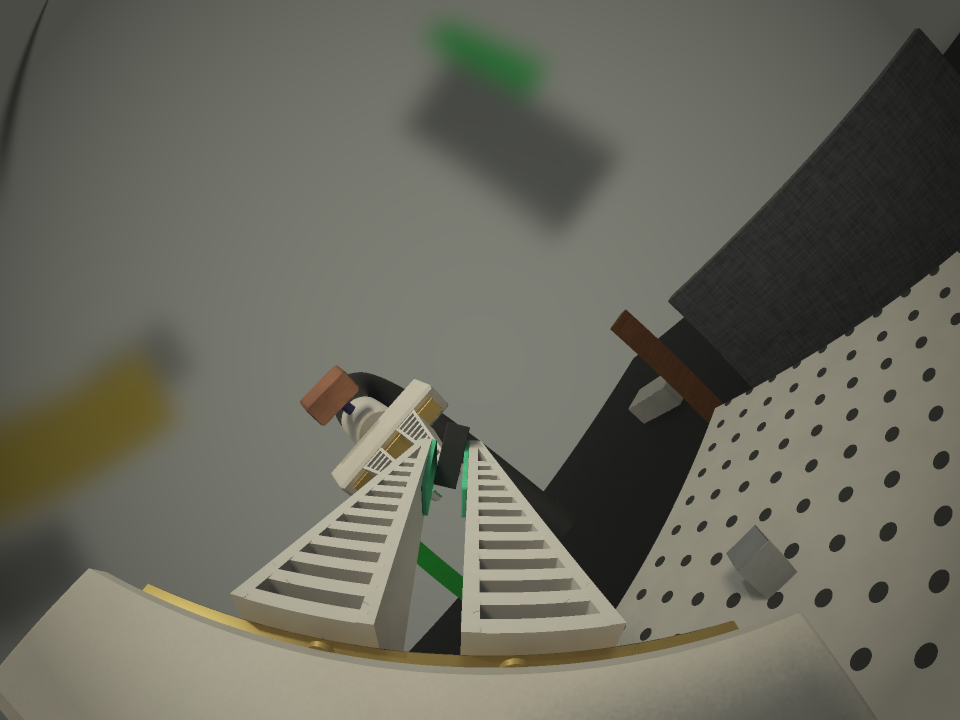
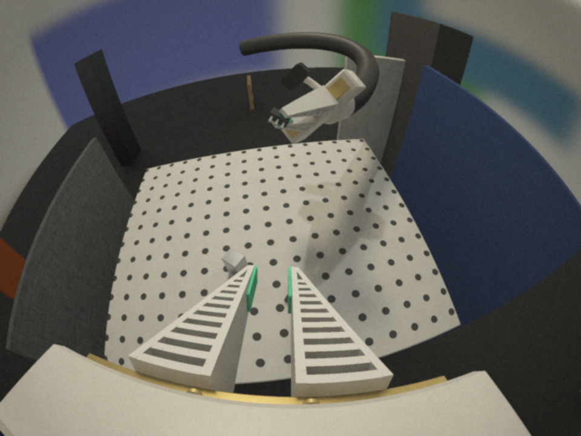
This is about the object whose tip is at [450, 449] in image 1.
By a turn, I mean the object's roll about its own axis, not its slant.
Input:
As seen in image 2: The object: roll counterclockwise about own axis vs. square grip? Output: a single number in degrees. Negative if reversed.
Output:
+11.3
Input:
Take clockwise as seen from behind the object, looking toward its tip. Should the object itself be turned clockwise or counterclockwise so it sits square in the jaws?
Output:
counterclockwise
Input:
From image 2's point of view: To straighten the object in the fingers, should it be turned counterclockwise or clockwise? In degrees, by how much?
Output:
11.3 degrees clockwise
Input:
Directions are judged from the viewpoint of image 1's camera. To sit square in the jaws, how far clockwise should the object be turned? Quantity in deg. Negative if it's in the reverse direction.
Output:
-11.3
